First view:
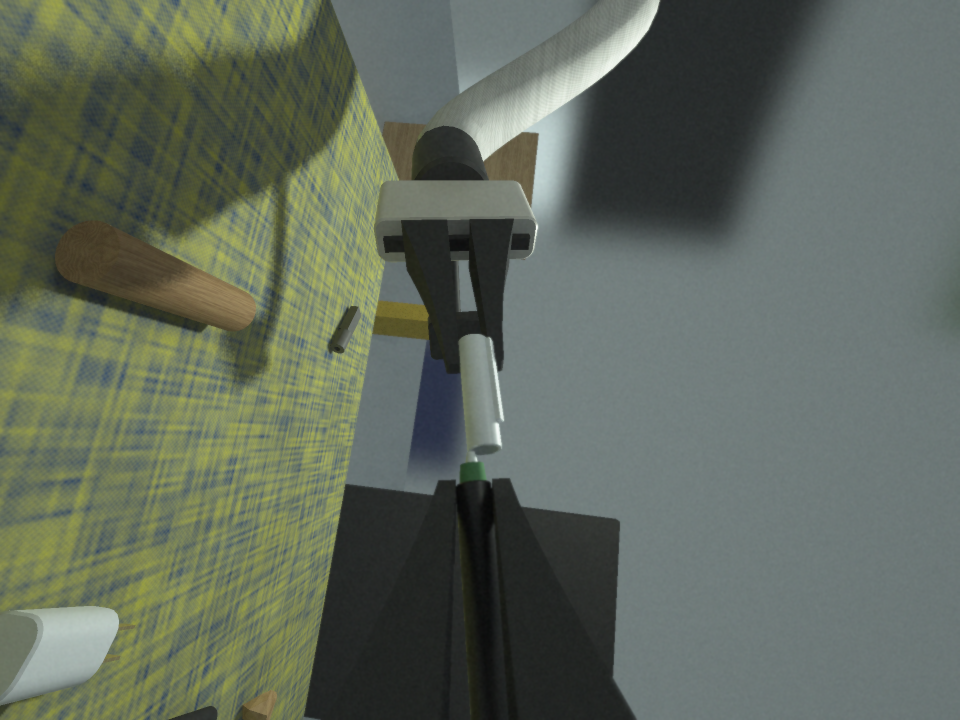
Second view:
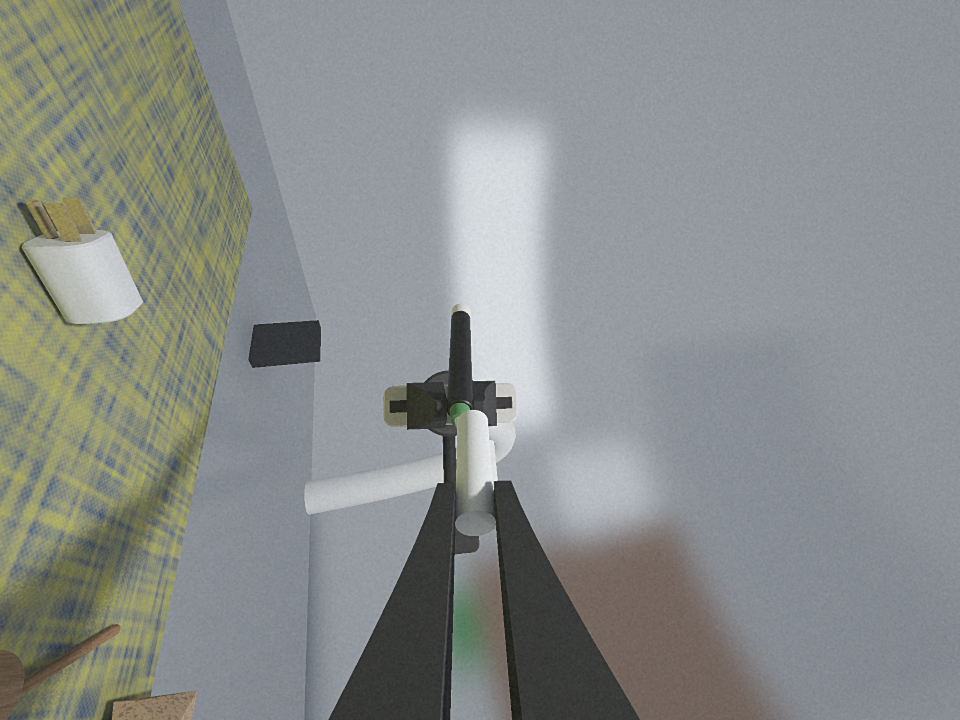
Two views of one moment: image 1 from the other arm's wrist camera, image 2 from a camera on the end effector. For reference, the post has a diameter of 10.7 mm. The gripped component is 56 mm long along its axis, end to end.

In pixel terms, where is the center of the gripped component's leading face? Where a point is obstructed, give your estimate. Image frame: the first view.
(484, 450)
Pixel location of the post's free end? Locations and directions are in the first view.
(470, 452)
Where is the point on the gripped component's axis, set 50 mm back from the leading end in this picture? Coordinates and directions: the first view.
(474, 351)
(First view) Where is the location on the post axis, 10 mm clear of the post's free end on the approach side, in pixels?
(468, 428)
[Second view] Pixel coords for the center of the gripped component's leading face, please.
(472, 421)
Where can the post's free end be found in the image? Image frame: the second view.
(459, 427)
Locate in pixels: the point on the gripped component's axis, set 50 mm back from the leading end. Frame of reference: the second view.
(475, 510)
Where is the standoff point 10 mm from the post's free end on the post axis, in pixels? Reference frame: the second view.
(459, 442)
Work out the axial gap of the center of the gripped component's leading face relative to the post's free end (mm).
2 mm
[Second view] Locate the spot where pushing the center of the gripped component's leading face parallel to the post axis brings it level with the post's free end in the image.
(472, 418)
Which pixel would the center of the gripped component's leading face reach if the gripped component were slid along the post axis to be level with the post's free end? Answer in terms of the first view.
(485, 454)
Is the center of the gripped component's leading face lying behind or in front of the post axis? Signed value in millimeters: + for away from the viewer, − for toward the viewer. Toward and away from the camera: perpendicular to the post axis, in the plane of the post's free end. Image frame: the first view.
6
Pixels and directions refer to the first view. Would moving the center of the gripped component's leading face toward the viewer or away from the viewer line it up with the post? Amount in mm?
toward, 6 mm
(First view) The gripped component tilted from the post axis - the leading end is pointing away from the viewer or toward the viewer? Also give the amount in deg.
toward, 4°
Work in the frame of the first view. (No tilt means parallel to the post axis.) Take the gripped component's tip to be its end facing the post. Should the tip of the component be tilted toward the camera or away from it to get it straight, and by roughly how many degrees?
Away from the camera, 4°
